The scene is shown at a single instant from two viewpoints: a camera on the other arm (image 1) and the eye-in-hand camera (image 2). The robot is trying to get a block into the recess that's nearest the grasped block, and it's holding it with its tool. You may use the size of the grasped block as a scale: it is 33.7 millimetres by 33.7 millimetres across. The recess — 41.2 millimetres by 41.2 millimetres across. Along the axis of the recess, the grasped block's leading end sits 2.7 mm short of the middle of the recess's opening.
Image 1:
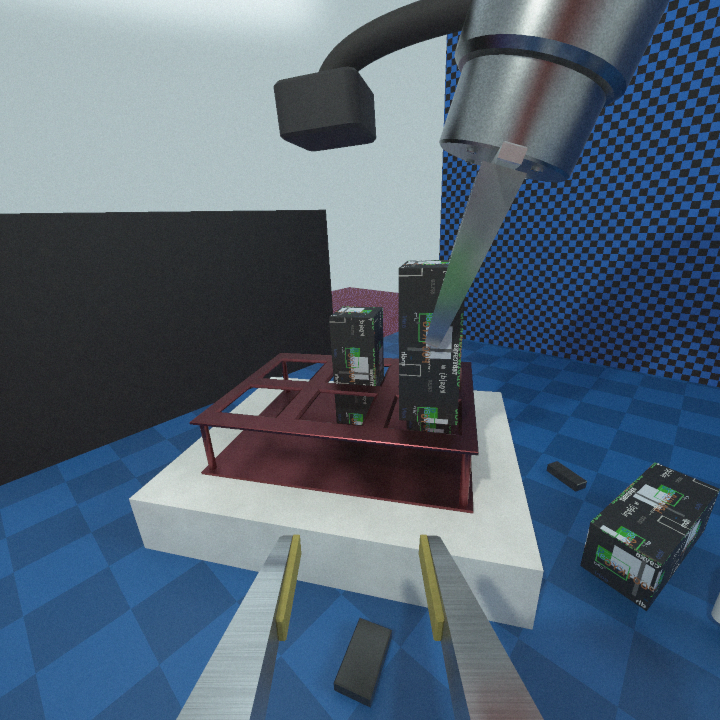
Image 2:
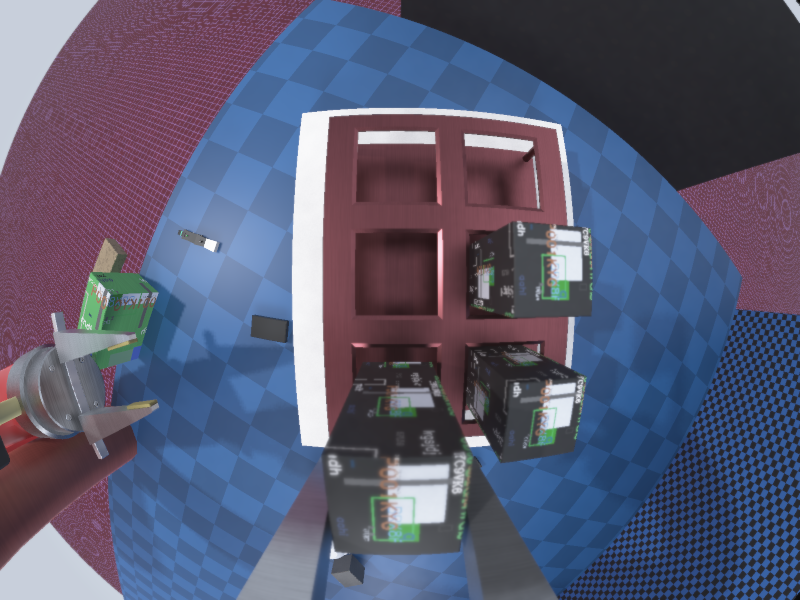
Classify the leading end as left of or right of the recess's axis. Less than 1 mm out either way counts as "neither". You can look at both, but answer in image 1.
Right

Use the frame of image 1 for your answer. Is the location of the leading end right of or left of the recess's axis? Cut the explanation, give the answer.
Right
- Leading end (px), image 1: (429,409)
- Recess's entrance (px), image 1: (425,412)
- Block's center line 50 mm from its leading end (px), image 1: (431,333)
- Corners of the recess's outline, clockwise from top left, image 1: (397,396), (458,400), (458,433), (387,426)
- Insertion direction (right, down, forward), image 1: [0.04, 0.93, 0.35]
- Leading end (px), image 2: (397,393)
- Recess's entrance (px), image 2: (396,386)
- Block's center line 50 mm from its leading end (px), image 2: (397,440)
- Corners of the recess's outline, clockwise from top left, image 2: (355,347), (437,347), (435,422), (357,422)
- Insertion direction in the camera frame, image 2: [0.00, -0.04, 1.00]
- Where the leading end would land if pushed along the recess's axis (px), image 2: (397,392)
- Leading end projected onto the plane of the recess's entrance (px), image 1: (429,413)

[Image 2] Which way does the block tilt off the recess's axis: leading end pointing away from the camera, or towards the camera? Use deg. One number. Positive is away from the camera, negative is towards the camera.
0

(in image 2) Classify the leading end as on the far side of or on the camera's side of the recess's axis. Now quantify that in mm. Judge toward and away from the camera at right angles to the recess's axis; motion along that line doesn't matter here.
Far side, 2.8 mm

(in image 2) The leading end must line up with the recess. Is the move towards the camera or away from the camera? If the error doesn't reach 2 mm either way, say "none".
Towards
